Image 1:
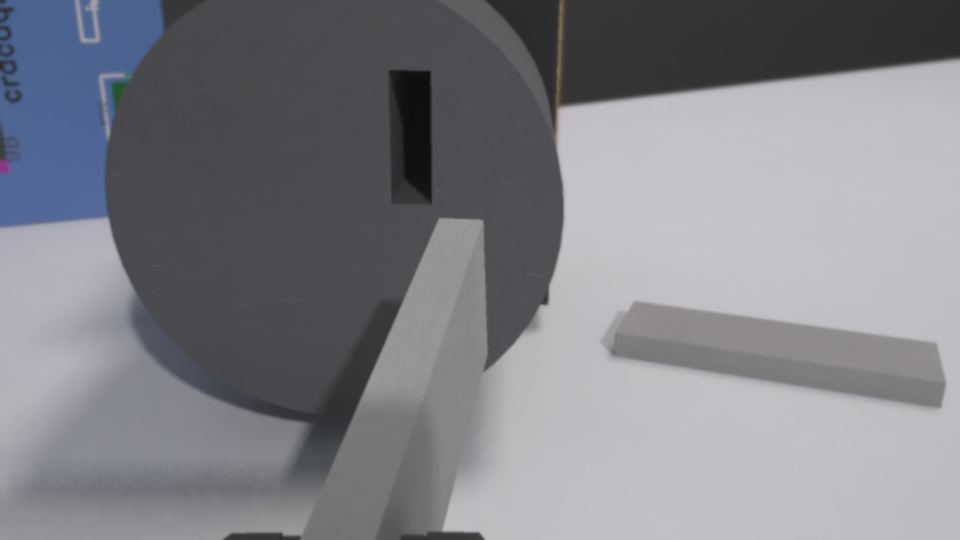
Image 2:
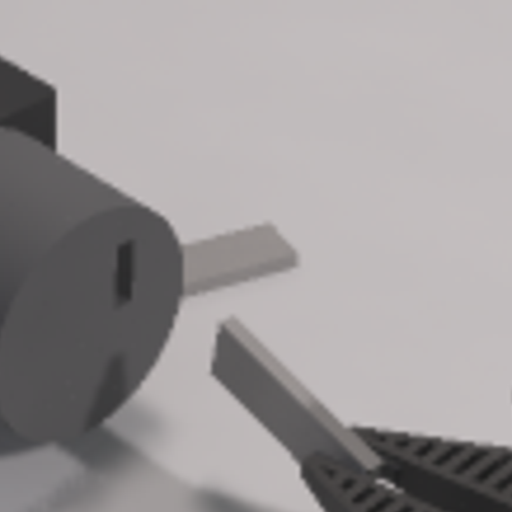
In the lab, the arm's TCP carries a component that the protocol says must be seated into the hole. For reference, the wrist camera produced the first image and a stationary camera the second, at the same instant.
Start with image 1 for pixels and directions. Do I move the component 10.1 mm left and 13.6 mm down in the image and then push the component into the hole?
Not yet. That move goes the wrong way. Tilt the component's tail end 6° right and 10° up in the image, pivoting on its tip. Move the component 10.1 mm left and 13.6 mm up in the image. Then guide it straight in.
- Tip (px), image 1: (464, 287)
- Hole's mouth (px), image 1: (410, 139)
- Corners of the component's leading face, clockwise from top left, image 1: (439, 217), (483, 219), (487, 353), (447, 350)
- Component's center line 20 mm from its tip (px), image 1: (435, 377)
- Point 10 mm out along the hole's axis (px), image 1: (403, 152)
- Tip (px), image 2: (221, 343)
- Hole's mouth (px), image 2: (124, 274)
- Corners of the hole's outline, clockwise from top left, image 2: (116, 247), (133, 238), (132, 300), (116, 309)
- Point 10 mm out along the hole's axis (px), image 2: (148, 289)
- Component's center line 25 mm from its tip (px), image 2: (275, 398)
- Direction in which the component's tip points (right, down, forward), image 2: [-0.61, -0.68, 0.41]
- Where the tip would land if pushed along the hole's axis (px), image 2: (149, 298)
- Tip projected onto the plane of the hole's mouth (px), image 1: (474, 222)
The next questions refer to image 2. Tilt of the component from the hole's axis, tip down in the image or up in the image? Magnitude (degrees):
11° up
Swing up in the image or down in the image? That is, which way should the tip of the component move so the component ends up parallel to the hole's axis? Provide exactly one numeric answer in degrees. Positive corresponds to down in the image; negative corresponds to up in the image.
11
